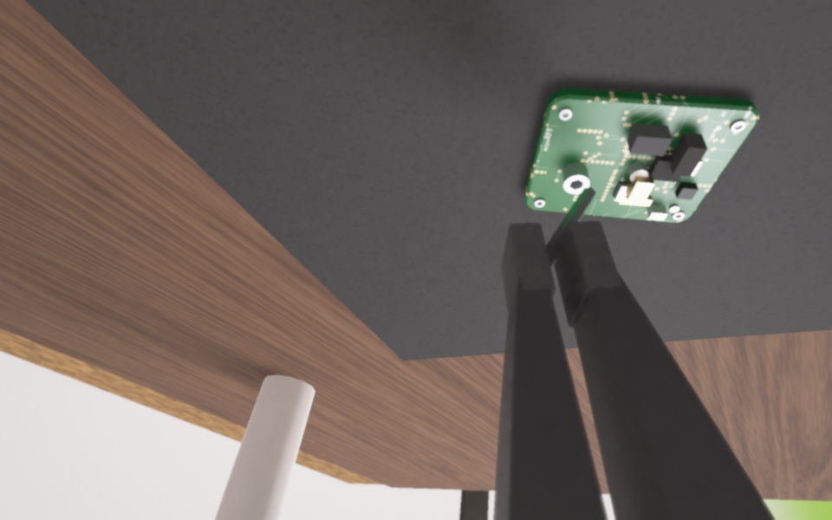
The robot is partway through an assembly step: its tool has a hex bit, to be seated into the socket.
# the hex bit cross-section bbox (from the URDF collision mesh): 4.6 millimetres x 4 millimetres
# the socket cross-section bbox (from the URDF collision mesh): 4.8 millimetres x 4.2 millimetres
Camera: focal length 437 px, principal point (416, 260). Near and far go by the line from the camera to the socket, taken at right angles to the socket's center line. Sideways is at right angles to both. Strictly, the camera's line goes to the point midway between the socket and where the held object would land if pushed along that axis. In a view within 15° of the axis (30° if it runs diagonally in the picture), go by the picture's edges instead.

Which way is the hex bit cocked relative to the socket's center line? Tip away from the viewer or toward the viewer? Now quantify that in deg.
Away, 11°
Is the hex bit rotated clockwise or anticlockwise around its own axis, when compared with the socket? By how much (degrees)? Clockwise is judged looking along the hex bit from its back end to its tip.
Anticlockwise, 1°
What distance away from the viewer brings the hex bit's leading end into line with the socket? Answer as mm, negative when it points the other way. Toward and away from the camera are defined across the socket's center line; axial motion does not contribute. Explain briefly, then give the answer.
Tip at (589, 192), socket at (576, 184)
Gap along the axis ≈ 7.9 mm
Pushed straight in, it lands at (587, 175)
Its miss has a component of 7.4 px toward the viewer
Scale that way ≈ 2.22 px/mm
Offset = 7.4 / 2.22 = 3.3 mm
Final answer: +3.3
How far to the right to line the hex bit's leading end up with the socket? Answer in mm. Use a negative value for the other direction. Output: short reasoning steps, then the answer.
Tip at (589, 192), socket at (576, 184)
Gap along the axis ≈ 7.9 mm
Pushed straight in, it lands at (587, 175)
Its miss has a component of 11.9 px to the right
Scale that way ≈ 3.23 px/mm
Offset = 11.9 / 3.23 = 3.7 mm
Final answer: -3.7
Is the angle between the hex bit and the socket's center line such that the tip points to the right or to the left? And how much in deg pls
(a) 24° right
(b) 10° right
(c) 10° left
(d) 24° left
a
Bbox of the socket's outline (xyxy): [569, 179, 583, 189]
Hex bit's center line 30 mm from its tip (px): (551, 251)
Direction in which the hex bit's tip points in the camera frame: [0.57, -0.64, 0.51]
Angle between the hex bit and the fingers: 35°
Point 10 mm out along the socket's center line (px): (578, 206)
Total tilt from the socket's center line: 26°
